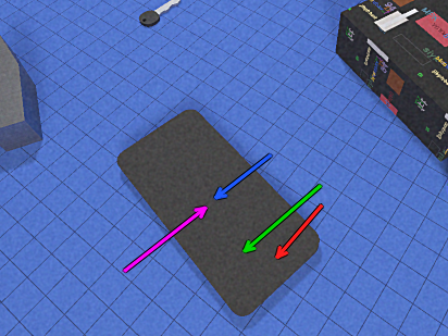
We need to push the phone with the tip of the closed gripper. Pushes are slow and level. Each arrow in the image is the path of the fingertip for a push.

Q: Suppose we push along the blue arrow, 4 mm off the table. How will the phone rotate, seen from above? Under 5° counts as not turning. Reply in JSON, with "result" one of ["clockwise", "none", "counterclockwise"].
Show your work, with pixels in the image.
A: The push goes from [270, 155] to [216, 197].
In the image, it goes mostly left.
The center of mass is at [213, 199].
The push's line passes through the center of mass.
Pushing left, through the center of mass, slides it with almost no turn.
Answer: {"result": "none"}
